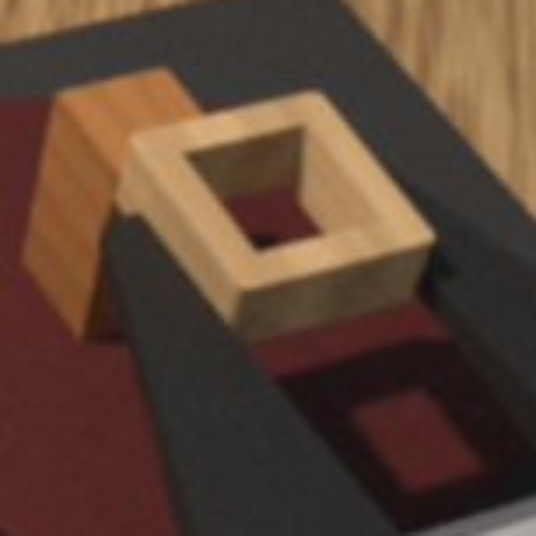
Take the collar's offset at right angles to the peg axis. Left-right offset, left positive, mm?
-22.3 mm
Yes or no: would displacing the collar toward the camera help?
No
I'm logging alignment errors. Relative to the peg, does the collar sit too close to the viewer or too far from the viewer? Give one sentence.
It sits too close to the viewer.
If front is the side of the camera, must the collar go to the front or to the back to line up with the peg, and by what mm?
To the back, 24.9 mm.
